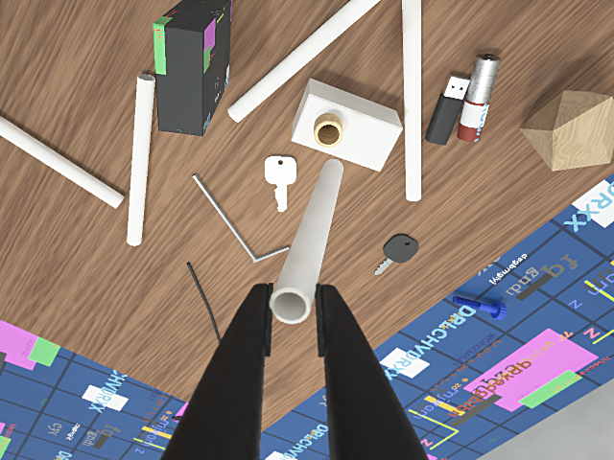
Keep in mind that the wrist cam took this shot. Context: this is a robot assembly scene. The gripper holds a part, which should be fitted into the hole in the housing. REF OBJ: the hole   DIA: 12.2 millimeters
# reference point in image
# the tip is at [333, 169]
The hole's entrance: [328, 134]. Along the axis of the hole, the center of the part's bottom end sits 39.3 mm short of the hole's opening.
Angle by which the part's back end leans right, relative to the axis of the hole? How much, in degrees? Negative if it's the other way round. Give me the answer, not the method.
-6

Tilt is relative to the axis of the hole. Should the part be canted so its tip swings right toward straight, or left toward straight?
Left

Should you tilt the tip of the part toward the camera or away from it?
toward

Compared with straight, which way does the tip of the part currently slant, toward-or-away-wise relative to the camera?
Away from the camera

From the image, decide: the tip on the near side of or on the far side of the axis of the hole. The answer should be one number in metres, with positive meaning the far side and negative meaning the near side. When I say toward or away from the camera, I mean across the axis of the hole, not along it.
0.0007

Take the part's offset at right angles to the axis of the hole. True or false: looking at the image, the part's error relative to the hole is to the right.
True

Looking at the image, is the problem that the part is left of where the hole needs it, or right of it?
It's right of it.
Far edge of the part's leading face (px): [333, 179]
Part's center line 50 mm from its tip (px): [322, 201]
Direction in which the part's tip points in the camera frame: [0.13, -0.38, 0.92]
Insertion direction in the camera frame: [0.01, -0.58, 0.81]
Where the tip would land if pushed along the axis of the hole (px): [330, 135]
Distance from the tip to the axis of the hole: 0.0015 m
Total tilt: 15 degrees
